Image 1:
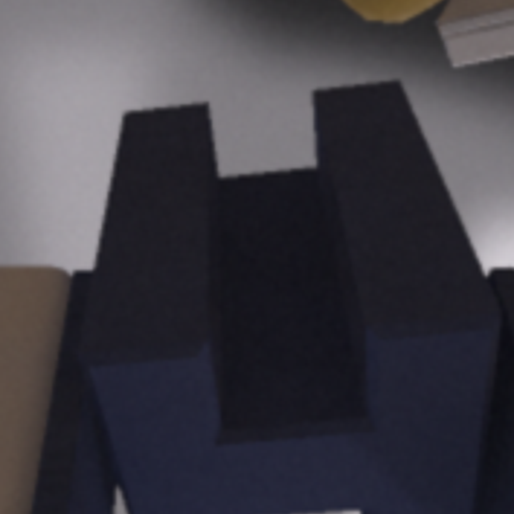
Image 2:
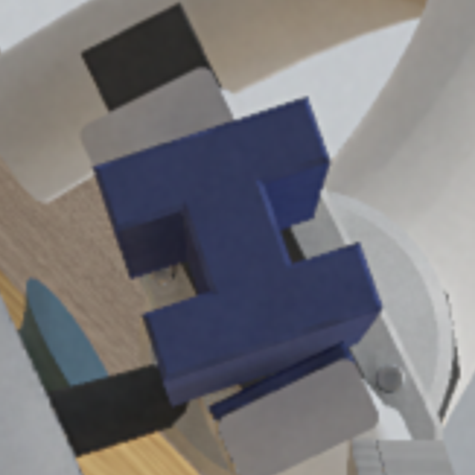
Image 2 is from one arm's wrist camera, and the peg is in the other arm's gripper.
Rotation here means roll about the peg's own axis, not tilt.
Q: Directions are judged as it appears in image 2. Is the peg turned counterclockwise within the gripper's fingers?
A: no
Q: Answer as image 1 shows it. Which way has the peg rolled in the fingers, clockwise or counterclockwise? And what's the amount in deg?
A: 7 degrees counterclockwise
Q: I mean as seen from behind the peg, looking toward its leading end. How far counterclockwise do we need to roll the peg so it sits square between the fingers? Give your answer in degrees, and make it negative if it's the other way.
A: -7
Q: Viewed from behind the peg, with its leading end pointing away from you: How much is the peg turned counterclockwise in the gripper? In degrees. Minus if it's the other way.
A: 7
